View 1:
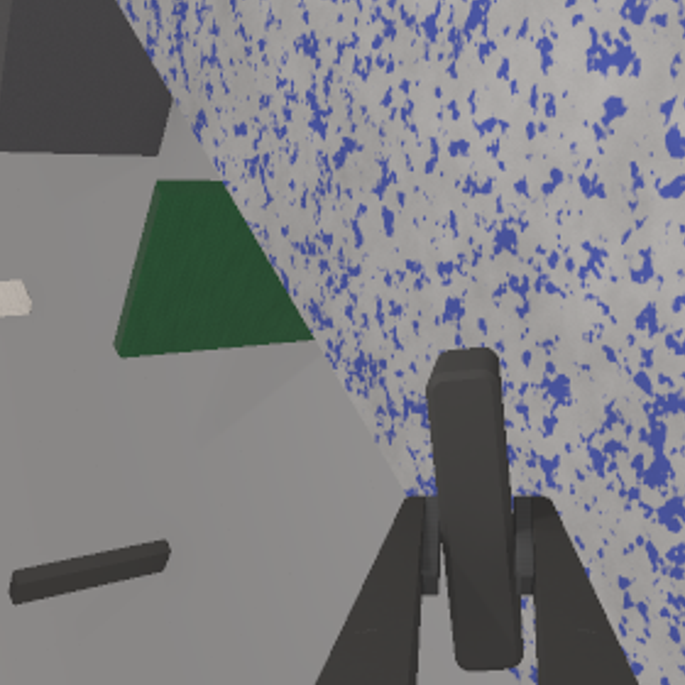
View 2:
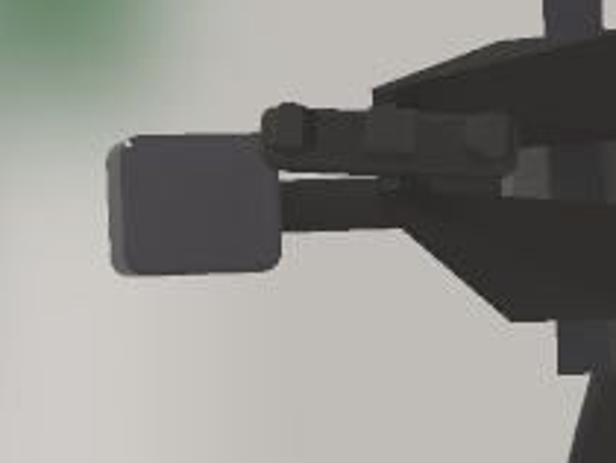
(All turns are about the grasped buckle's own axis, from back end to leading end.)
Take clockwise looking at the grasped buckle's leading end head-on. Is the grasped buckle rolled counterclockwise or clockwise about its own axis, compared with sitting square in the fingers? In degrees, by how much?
6 deg clockwise

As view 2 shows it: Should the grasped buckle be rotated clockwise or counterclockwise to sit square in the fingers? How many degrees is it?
6 deg counterclockwise

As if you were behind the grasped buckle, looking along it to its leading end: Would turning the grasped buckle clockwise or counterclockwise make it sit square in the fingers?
Clockwise
